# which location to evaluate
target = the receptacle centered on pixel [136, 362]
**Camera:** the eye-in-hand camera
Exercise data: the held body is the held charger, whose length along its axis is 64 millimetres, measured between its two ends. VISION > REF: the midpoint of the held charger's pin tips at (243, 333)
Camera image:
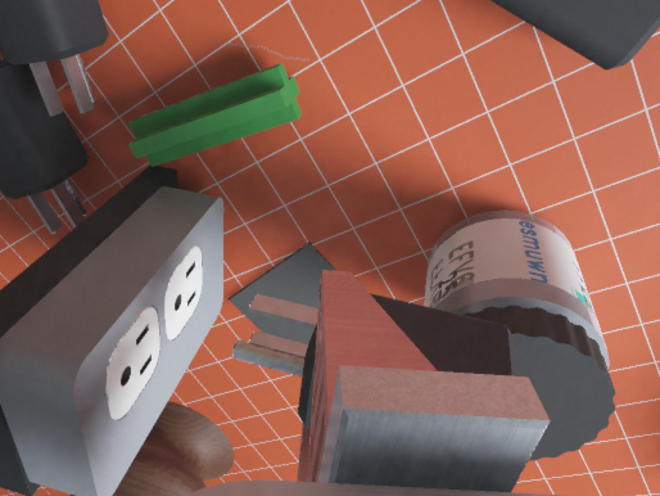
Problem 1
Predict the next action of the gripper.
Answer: Move the held charger 14 mm down in the image and 20 mm farther from the camera. Then slide it straight in.

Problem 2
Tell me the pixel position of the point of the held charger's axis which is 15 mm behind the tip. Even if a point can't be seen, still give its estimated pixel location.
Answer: (300, 348)

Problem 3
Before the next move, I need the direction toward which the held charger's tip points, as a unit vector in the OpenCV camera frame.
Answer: [-0.96, -0.22, 0.18]

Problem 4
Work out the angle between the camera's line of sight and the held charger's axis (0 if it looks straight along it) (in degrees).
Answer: 76 deg

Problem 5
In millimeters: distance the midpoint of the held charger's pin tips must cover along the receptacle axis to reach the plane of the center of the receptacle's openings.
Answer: 34 mm

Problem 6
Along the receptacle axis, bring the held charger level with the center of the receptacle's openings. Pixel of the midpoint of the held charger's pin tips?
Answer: (121, 304)

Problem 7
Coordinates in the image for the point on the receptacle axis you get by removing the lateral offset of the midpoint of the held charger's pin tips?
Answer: (244, 390)
